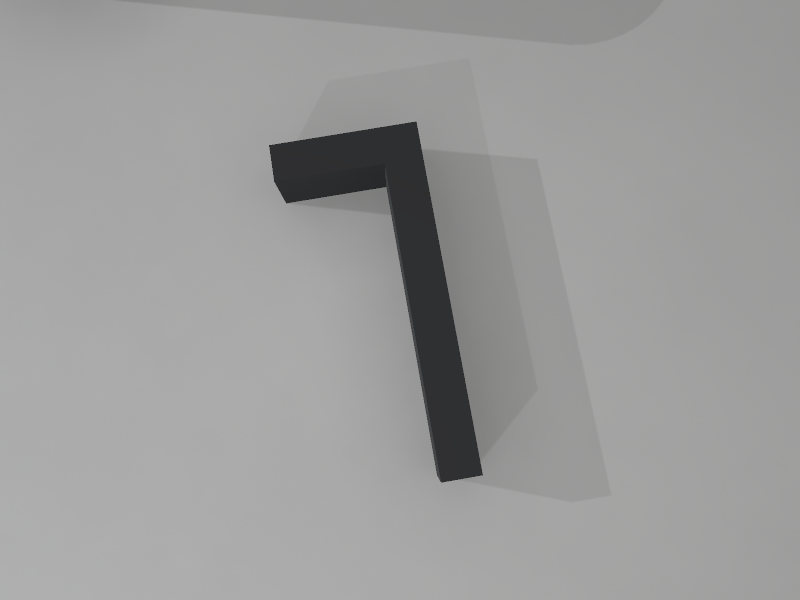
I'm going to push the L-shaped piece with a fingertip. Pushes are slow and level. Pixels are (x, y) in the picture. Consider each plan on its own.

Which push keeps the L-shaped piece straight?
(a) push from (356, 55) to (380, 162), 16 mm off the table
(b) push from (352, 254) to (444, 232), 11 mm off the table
(a)

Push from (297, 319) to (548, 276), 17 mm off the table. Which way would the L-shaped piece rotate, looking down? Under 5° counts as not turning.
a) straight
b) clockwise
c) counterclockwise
c

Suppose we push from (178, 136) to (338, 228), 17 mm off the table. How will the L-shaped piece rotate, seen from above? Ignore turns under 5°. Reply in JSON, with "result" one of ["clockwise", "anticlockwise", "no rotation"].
{"result": "no rotation"}

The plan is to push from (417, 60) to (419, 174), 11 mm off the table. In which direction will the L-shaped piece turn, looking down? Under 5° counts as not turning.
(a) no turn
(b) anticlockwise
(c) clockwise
a

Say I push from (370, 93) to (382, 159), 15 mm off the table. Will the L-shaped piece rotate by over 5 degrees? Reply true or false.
false

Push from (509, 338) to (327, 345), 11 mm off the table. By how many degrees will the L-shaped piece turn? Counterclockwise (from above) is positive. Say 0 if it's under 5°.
-40

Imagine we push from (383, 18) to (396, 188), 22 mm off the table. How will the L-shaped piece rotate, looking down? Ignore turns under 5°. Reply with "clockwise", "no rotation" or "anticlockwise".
no rotation

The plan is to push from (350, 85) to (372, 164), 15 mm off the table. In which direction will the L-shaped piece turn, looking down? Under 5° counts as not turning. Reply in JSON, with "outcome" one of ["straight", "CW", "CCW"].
{"outcome": "straight"}

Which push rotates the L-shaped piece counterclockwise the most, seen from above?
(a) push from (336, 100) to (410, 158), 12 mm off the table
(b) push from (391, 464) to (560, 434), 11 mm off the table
(b)

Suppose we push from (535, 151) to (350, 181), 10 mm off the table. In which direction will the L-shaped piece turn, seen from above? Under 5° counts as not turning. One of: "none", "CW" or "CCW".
CCW
